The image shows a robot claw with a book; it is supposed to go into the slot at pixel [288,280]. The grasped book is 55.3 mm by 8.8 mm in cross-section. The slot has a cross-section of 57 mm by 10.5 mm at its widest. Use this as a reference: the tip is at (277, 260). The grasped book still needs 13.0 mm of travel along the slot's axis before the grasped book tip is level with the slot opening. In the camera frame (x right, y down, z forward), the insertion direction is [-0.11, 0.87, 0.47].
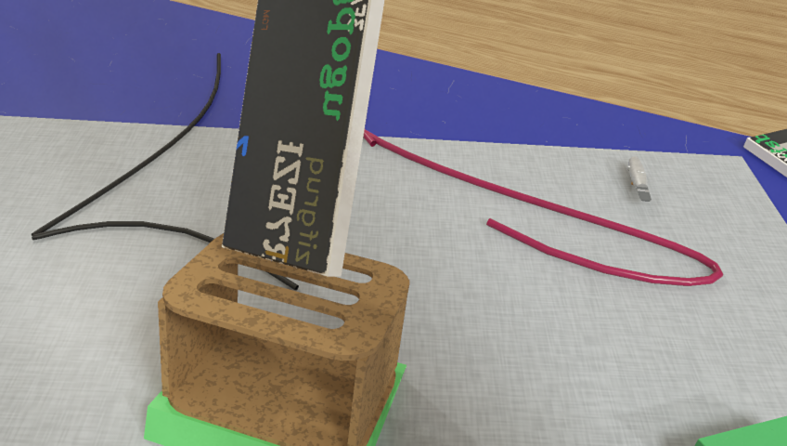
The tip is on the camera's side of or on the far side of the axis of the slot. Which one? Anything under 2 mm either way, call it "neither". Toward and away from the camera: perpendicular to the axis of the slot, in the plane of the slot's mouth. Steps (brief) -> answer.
Tip at (277, 260), slot at (288, 280)
Gap along the axis ≈ 13.0 mm
Pushed straight in, it lands at (276, 290)
Its miss has a component of 10.1 px towards the camera
Scale that way ≈ 1.49 px/mm
Offset = 10.1 / 1.49 = 6.8 mm
So: Camera's side
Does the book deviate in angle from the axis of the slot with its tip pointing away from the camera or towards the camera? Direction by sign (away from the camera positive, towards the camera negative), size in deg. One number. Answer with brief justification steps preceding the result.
If it were straight, the book would be seen about 58° from end-on
It's seen about 82° from end-on
Its back end leans 82 - 58 = 24° away from the camera, so its tip points towards the camera
So: -24
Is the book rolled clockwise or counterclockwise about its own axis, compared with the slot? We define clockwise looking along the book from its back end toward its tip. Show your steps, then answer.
Across its tip, its midline runs from (227, 246) to (333, 275)
Matched to the slot, that would run from (209, 247) to (348, 274)
So it's rolled about 23° clockwise
So: Clockwise
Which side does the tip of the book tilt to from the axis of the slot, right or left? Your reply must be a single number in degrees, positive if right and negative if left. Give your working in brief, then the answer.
Tip at (277, 260)
50 mm back along its center line: (298, 123)
If it were straight, that would be at (283, 131)
The difference has a component of 14.6 px right
At about 2.93 px/mm, that's 14.6 / 2.93 = 5.0 mm
Its back end leans asin(5.0 / 50) = 6° that way, so its tip points left
So: -6
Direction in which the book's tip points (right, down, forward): [-0.16, 0.99, 0.06]
